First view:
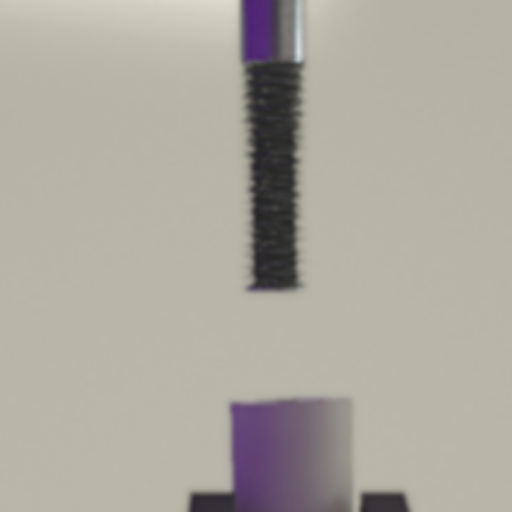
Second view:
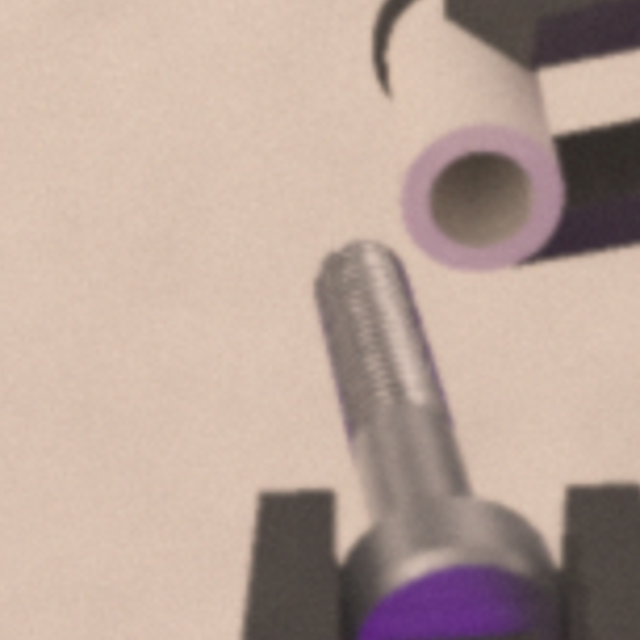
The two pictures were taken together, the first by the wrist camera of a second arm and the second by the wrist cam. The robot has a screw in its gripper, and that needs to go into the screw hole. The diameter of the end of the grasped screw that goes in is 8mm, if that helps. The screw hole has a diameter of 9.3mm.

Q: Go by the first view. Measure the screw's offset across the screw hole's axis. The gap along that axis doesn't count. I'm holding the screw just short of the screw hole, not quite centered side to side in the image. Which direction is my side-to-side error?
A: Leftward.
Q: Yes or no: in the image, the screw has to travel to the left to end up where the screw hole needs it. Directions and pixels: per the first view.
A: No
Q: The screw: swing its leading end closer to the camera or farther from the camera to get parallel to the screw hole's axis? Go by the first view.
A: Closer
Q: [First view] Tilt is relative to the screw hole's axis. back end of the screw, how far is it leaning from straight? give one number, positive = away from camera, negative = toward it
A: -6°
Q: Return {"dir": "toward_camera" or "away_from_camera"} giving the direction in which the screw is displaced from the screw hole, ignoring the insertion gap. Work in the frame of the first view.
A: {"dir": "away_from_camera"}
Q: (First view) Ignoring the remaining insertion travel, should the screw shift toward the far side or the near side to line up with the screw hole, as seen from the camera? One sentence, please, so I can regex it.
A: It should shift toward the near side.
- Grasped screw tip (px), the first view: (274, 291)
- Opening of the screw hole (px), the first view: (291, 400)
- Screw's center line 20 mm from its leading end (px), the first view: (273, 115)
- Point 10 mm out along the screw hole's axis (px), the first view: (289, 311)
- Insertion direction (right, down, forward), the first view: [0.03, 0.98, 0.18]
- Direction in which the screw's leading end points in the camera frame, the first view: [0.02, 0.96, 0.28]
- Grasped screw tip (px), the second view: (359, 280)
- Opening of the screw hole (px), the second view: (481, 200)
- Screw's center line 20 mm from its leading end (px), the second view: (393, 407)
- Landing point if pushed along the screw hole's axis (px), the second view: (355, 210)
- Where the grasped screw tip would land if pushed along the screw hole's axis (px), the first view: (276, 397)
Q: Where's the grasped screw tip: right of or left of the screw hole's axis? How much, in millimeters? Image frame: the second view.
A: 11.0 mm left
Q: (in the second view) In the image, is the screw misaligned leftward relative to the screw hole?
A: Yes
